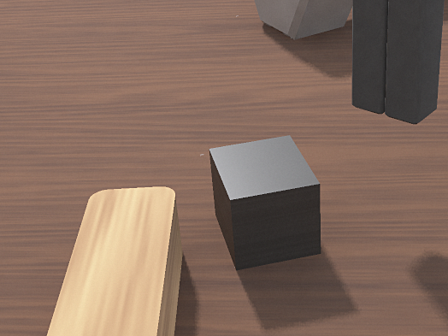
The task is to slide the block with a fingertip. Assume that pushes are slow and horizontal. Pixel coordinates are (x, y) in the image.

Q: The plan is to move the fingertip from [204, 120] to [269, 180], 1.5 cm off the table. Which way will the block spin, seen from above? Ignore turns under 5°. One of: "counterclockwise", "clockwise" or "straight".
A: clockwise
